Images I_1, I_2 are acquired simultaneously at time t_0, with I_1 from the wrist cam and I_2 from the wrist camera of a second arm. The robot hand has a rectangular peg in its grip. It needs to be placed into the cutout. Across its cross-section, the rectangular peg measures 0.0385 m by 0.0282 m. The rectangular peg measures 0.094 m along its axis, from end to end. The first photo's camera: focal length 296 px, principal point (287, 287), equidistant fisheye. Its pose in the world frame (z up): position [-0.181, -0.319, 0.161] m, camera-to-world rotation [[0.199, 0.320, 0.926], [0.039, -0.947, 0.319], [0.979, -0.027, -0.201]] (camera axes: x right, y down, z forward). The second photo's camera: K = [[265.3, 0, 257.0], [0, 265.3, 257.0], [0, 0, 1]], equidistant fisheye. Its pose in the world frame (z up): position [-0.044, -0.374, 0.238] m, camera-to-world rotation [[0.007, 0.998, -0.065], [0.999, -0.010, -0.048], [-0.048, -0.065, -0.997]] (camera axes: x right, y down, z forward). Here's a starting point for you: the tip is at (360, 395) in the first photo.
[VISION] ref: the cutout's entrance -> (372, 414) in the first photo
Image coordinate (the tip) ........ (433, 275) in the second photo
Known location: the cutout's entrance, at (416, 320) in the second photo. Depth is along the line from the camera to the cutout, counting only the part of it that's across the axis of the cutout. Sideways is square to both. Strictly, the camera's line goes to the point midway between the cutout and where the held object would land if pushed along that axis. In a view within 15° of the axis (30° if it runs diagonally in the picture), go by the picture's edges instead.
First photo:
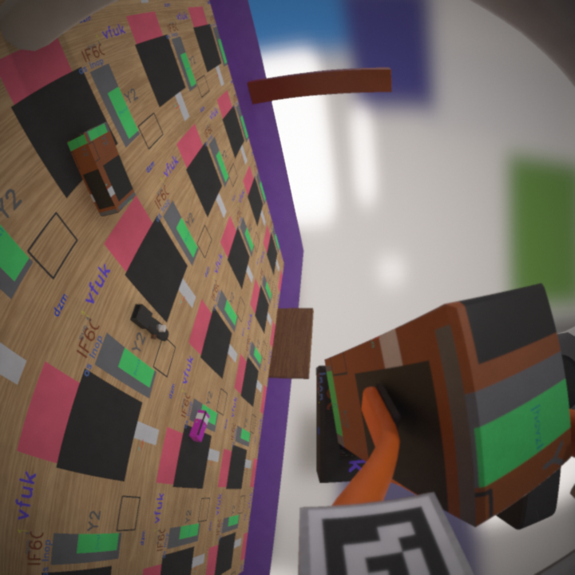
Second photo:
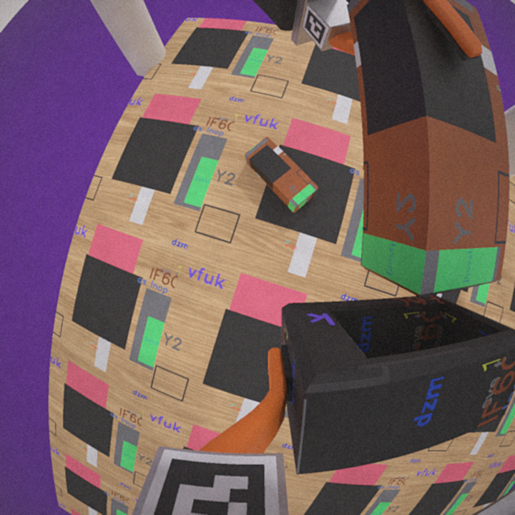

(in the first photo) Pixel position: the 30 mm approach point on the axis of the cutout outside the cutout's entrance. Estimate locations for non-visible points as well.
(391, 421)
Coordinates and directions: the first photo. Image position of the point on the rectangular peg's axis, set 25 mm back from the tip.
(381, 396)
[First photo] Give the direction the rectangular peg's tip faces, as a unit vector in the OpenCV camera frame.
[-0.09, 0.32, 0.94]
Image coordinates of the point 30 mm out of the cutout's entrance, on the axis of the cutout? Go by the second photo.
(422, 206)
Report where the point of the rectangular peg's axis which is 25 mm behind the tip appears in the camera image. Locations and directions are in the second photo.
(440, 192)
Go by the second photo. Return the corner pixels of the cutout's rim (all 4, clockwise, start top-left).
(329, 308), (439, 299), (505, 328), (369, 355)
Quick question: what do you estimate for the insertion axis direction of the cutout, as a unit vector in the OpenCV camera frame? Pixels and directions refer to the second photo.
[0.01, 0.99, 0.11]
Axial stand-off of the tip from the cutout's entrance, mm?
10.3 mm
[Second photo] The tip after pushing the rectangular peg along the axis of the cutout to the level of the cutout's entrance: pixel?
(430, 308)
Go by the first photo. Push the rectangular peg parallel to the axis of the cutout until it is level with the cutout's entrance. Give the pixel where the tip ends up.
(356, 394)
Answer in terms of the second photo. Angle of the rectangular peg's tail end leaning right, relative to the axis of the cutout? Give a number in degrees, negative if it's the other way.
4
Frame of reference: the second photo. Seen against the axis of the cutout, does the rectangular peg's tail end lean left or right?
Right
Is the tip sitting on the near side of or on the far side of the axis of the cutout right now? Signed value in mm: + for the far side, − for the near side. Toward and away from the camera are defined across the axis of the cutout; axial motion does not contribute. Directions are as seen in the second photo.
12.8
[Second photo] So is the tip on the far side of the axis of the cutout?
Yes
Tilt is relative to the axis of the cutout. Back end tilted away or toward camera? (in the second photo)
toward
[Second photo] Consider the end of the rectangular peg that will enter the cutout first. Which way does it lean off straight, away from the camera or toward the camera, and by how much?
Away from the camera, 5°
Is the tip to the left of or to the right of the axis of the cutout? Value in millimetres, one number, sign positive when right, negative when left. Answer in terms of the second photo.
3.7
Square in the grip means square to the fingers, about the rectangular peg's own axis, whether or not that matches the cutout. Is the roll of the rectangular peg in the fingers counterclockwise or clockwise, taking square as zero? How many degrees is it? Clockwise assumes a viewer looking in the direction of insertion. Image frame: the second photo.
Counterclockwise, 9°
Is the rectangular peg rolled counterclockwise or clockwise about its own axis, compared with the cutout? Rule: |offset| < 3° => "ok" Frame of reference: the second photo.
Counterclockwise
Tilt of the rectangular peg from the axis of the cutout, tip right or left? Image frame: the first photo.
Left
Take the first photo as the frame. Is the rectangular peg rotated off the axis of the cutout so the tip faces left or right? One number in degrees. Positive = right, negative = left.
-6
